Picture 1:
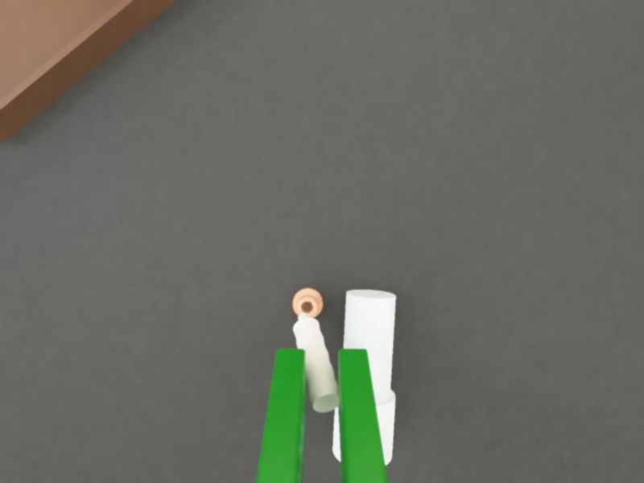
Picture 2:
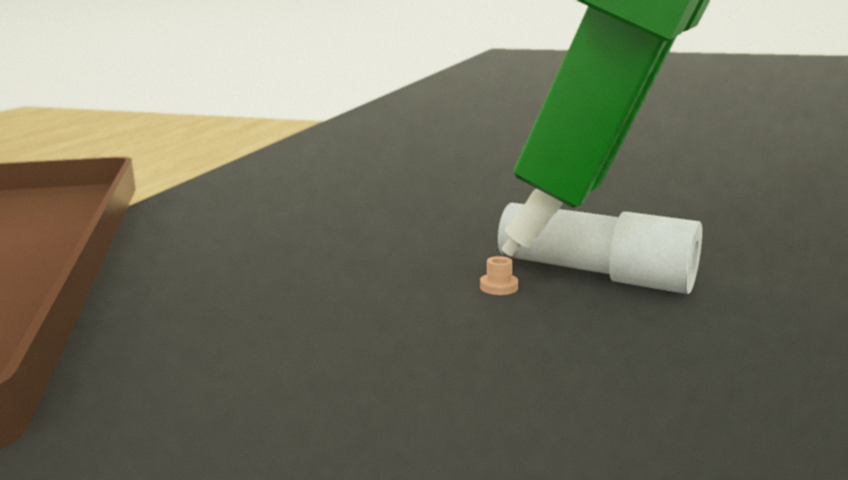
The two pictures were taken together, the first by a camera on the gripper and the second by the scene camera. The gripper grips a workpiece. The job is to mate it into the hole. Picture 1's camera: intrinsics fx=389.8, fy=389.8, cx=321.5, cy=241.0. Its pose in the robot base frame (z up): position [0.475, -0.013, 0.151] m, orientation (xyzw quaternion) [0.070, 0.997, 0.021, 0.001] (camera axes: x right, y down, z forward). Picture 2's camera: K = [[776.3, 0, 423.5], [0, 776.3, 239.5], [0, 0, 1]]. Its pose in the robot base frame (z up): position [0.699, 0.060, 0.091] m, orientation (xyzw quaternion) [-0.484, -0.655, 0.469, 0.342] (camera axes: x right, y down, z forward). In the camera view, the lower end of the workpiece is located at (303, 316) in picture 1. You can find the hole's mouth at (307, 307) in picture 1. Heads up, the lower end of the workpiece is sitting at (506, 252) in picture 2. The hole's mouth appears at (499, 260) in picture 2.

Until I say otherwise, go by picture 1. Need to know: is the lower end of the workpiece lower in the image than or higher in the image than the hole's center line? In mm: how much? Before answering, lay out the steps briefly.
Tip at (303, 316), hole at (307, 307)
Gap along the axis ≈ 3.5 mm
Pushed straight in, it lands at (303, 314)
Its miss has a component of 7.0 px down in the image
Scale that way ≈ 2.7 px/mm
Offset = 7.0 / 2.7 = 2.6 mm
So: 2.6 mm lower
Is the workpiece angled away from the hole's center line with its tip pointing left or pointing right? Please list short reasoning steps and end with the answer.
Tip at (303, 316)
30 mm back along its center line: (322, 387)
If it were straight, that would be at (298, 341)
The difference has a component of 24.2 px right
At about 3.45 px/mm, that's 24.2 / 3.45 = 7.0 mm
Its back end leans asin(7.0 / 30) = 13° that way, so its tip points left
So: Left
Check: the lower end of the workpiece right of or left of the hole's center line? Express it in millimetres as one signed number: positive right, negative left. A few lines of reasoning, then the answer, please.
Tip at (303, 316), hole at (307, 307)
Gap along the axis ≈ 3.5 mm
Pushed straight in, it lands at (303, 314)
Its miss has a component of 3.4 px left
Scale that way ≈ 2.72 px/mm
Offset = 3.4 / 2.72 = 1.2 mm
So: -1.2
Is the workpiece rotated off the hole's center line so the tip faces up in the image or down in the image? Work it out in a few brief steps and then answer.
Tip at (303, 316)
30 mm back along its center line: (322, 387)
If it were straight, that would be at (298, 341)
The difference has a component of 52.5 px down in the image
At about 3.4 px/mm, that's 52.5 / 3.4 = 15.4 mm
Its back end leans asin(15.4 / 30) = 31° that way, so its tip points up in the image
So: Up
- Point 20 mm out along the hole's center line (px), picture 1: (304, 320)
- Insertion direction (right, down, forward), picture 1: [0.00, -0.04, 1.00]
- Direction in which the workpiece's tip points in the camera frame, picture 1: [-0.23, -0.55, 0.80]
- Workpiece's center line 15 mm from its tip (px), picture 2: (537, 212)
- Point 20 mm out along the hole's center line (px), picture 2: (501, 196)
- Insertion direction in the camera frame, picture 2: [0.01, 0.95, 0.33]
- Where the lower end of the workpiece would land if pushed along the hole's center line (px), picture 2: (506, 263)
